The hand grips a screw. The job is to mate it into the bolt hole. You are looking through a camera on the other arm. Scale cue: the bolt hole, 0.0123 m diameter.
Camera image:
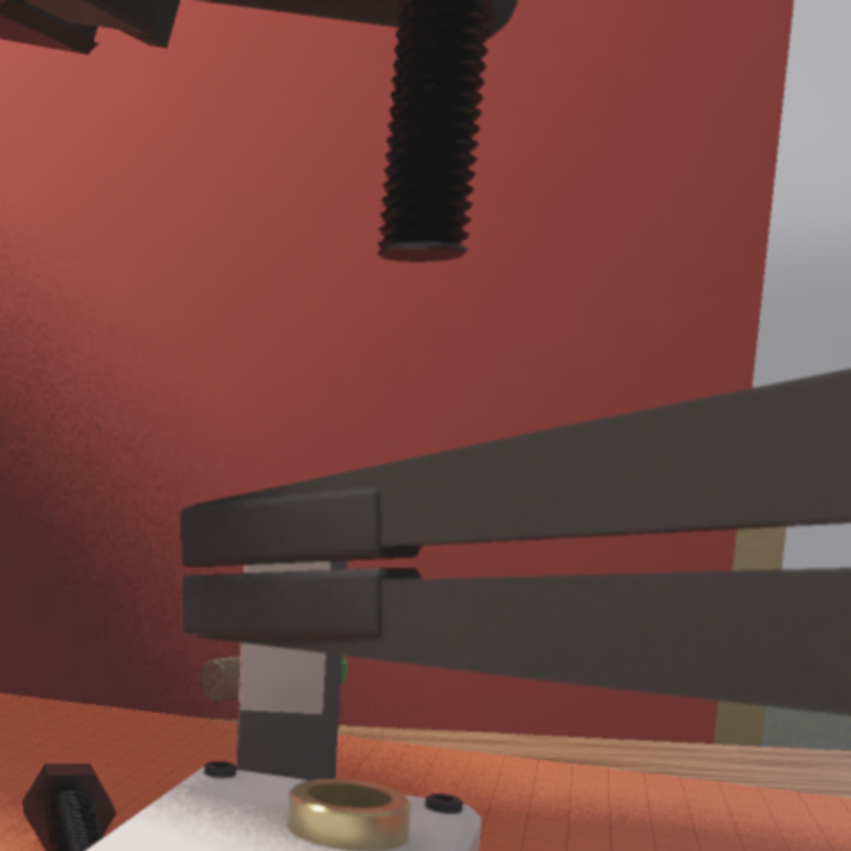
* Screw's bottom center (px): (421, 255)
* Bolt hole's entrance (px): (349, 795)
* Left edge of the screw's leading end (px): (377, 256)
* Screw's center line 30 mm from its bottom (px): (443, 19)
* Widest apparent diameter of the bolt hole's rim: 86 px
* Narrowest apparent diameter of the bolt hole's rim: 24 px
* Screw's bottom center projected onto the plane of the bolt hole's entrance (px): (386, 803)

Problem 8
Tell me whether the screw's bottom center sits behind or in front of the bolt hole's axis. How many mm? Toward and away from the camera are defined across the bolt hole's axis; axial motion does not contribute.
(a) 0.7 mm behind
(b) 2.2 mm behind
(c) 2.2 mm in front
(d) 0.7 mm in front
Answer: c

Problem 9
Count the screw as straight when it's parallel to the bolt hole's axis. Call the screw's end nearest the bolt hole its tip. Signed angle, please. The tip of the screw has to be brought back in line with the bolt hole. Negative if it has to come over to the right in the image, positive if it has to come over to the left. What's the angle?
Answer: -2°

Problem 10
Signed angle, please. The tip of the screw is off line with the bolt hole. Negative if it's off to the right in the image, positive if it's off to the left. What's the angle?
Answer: 2°

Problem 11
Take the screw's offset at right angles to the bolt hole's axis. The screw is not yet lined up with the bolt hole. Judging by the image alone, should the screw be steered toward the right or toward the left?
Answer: Toward the left

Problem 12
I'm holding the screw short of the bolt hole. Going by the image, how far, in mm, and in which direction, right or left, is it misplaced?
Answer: 5.3 mm, right
